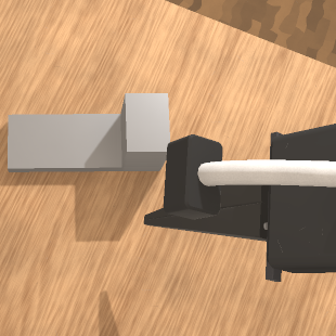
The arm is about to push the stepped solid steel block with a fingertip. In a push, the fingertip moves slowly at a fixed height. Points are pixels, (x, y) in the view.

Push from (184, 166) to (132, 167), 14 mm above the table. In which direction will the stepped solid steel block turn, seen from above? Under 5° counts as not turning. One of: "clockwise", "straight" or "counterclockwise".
clockwise
